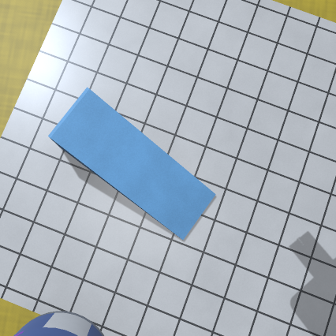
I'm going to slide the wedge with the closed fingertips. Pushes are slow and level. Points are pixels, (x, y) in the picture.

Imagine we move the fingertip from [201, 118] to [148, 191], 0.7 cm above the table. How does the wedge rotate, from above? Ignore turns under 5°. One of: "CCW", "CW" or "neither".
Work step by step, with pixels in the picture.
In the picture, it goes mostly down.
The center of mass is at [118, 154].
The push's line passes right of the center of mass.
Pushing down, right of the center of mass, turns it clockwise.
Answer: CW
